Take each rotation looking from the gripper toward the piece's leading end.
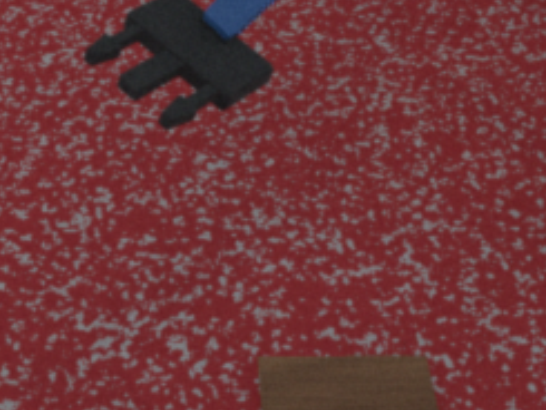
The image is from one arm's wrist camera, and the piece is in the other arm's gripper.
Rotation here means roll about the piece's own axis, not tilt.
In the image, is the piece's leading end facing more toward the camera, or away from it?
toward
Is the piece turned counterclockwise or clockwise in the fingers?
clockwise
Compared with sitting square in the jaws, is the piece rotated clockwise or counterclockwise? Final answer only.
clockwise
